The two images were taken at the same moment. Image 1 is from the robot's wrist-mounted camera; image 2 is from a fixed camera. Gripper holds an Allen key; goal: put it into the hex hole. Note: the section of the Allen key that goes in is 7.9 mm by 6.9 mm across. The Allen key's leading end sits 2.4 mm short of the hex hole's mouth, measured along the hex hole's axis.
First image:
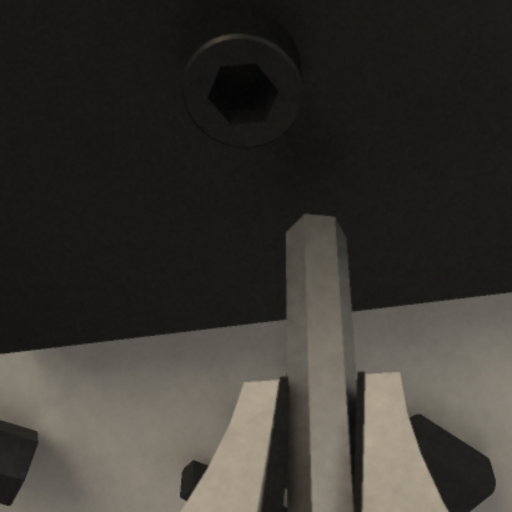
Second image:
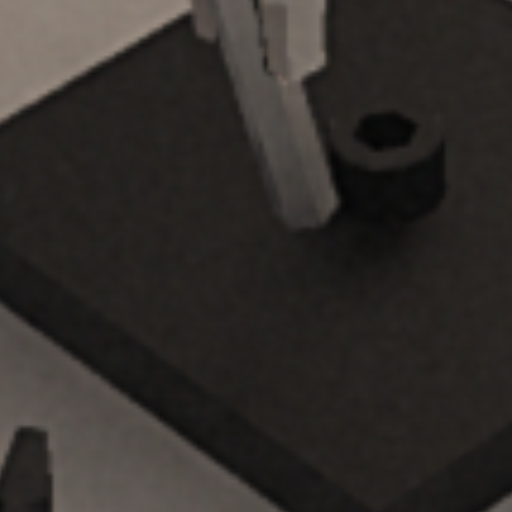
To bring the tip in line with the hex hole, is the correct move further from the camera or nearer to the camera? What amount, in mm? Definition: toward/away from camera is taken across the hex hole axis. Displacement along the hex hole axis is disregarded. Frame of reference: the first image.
Nearer, 18 mm
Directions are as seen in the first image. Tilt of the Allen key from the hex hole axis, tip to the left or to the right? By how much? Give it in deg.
Right, 1.8°
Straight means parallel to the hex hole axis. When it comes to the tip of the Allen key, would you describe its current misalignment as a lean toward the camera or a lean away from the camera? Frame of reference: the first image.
Toward
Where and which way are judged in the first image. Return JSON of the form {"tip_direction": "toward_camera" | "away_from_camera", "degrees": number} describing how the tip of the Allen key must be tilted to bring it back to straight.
{"tip_direction": "away_from_camera", "degrees": 10.1}
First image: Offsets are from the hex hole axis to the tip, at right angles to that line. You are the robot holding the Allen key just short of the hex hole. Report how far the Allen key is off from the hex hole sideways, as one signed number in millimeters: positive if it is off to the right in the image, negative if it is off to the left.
+8 mm
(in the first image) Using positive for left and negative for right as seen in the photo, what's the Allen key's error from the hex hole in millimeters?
-8 mm
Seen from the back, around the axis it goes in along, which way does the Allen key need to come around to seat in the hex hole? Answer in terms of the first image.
Counterclockwise
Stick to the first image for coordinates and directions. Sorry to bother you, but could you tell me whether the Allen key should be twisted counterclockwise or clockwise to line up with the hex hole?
Counterclockwise
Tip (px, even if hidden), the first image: (316, 233)
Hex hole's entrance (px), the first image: (243, 94)
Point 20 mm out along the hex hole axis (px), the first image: (241, 168)
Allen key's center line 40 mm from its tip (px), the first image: (326, 490)
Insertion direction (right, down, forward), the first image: [-0.16, -0.58, 0.80]
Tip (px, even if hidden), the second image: (306, 210)
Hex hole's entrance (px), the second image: (385, 130)
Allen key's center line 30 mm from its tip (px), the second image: (252, 37)
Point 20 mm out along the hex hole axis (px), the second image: (377, 6)
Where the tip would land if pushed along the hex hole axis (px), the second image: (307, 225)
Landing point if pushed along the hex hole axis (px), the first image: (315, 224)
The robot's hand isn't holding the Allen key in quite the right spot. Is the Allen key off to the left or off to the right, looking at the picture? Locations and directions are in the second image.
It's off to the left.
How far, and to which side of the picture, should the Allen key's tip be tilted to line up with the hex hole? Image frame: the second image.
9.3° to the left
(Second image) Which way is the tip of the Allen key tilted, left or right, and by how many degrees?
Right, 9.3 degrees
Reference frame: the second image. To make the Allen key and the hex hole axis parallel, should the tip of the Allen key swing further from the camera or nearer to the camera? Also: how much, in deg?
Nearer, 4.4°
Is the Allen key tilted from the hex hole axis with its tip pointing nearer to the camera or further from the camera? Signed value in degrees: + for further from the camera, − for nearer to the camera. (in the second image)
4.4
